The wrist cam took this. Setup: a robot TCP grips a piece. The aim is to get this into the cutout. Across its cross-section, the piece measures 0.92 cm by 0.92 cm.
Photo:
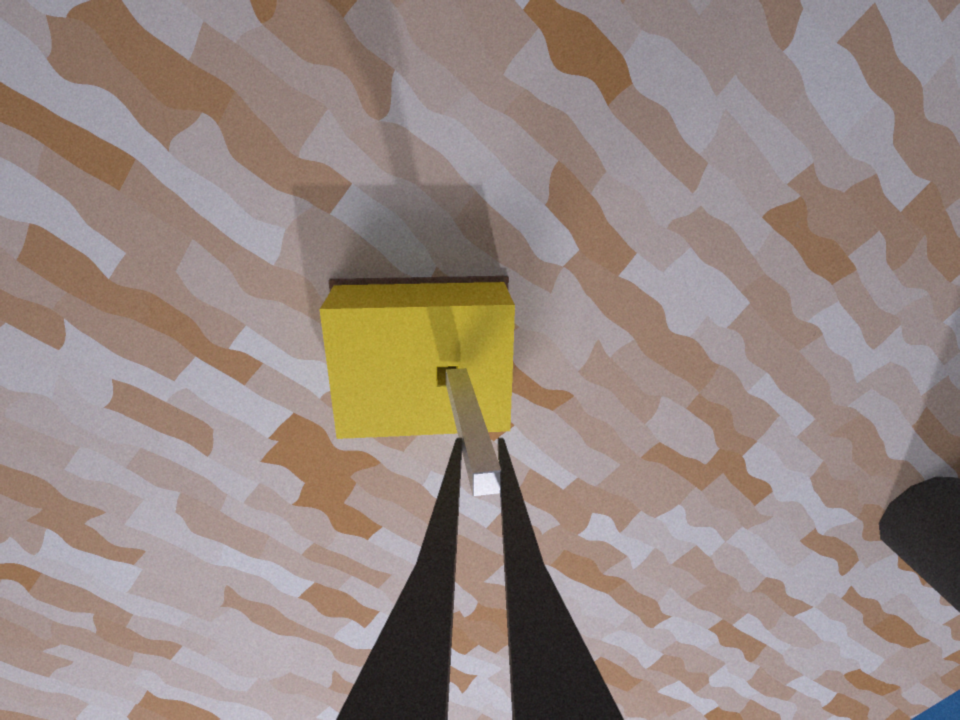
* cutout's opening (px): [447, 376]
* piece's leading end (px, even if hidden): [456, 377]
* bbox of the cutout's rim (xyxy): [436, 366, 458, 385]
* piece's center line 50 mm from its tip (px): [473, 437]
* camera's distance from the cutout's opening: 23.9 cm
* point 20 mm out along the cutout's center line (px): [449, 396]
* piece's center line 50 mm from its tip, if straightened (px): [463, 438]
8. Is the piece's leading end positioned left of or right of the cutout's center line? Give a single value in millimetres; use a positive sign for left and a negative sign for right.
-4
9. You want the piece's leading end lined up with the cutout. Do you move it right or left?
left
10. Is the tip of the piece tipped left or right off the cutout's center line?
left
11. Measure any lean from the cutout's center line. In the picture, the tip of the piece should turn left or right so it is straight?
right
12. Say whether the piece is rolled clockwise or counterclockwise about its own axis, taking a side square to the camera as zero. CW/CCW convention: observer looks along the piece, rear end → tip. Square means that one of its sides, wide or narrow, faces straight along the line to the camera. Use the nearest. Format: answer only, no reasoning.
clockwise
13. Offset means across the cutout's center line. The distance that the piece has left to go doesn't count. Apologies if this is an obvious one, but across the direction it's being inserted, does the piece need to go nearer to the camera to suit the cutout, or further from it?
further
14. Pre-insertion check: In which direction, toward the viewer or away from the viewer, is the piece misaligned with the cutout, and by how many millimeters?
Toward the viewer, 3 mm
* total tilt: 4 degrees
